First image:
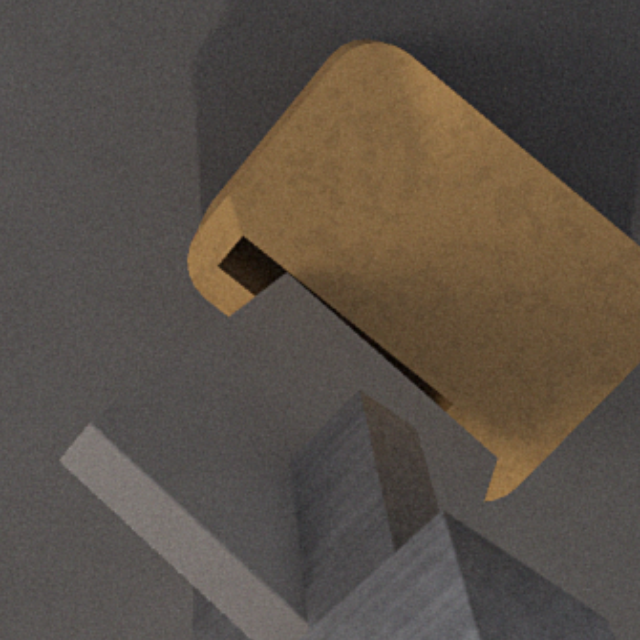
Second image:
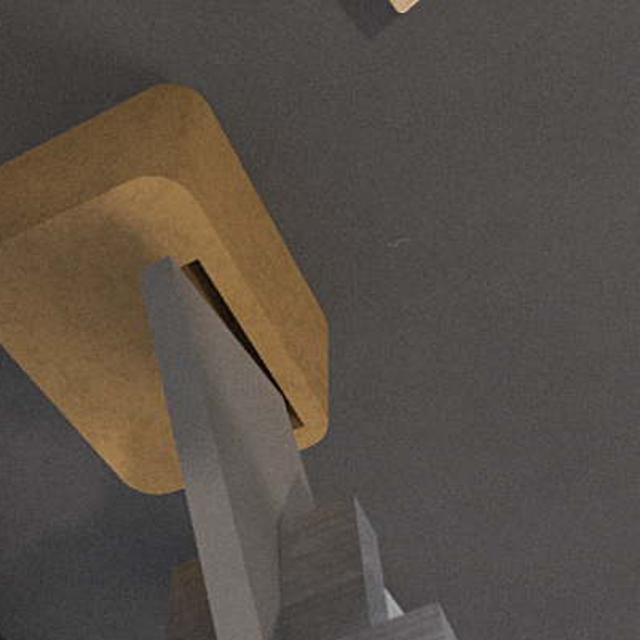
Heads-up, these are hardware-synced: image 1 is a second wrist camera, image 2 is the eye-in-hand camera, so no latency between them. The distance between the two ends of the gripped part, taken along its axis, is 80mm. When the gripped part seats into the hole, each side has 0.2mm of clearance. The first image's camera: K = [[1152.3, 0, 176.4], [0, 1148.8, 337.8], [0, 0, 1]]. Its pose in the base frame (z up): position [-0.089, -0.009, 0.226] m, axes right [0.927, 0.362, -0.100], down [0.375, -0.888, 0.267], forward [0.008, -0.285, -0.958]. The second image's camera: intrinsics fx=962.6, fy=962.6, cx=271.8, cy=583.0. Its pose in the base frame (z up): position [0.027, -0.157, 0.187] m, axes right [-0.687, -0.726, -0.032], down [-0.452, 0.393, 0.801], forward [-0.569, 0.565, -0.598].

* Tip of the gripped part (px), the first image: [378, 376]
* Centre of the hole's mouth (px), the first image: [336, 335]
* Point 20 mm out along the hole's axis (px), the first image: [340, 368]
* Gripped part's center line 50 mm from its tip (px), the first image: [302, 485]
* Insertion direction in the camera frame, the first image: [0.10, -0.27, 0.96]
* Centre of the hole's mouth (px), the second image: [240, 355]
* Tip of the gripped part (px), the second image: [217, 340]
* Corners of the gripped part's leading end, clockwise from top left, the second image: [137, 272], [169, 254], [282, 396], [256, 410]
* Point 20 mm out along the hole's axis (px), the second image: [235, 421]
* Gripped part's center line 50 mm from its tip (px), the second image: [271, 545]
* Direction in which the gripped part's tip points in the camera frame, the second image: [-0.22, -0.84, 0.50]
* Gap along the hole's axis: 5.5 mm
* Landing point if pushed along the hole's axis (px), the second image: [219, 322]
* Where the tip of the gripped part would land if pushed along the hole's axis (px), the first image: [376, 367]

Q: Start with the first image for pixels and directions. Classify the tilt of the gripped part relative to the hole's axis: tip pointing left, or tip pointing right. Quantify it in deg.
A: Right, 15°

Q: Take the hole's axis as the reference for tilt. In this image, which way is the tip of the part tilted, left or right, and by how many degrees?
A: Right, 15 degrees

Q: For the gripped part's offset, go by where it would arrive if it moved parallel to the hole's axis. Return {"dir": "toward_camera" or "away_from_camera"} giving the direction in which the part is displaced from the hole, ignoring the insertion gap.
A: {"dir": "away_from_camera"}

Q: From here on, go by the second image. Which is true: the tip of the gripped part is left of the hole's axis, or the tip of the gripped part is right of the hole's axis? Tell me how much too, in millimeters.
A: Left, 5.1 mm
